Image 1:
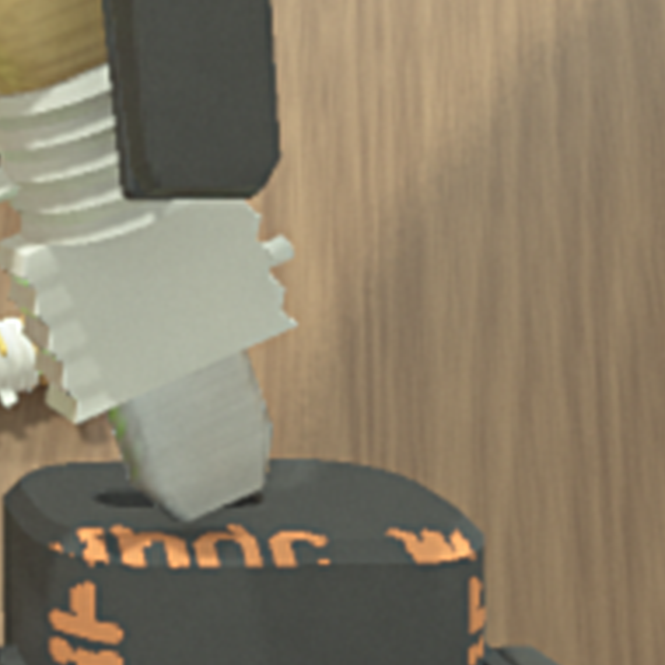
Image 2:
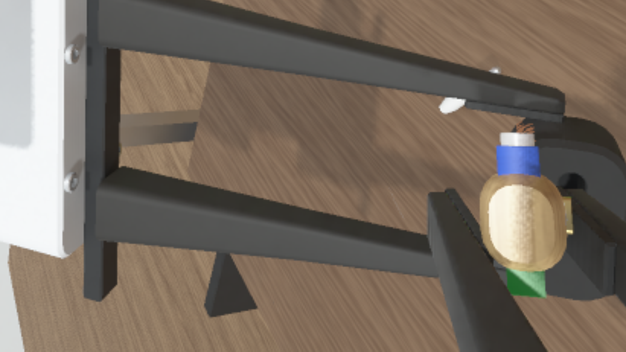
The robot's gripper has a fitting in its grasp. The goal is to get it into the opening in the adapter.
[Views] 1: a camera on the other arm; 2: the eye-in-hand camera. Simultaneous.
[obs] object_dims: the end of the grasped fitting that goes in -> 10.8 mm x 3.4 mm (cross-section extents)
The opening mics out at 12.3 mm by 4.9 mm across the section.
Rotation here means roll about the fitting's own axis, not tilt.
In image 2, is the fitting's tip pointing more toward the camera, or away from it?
Away
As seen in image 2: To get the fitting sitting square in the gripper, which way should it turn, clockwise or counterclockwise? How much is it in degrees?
Counterclockwise, 3°
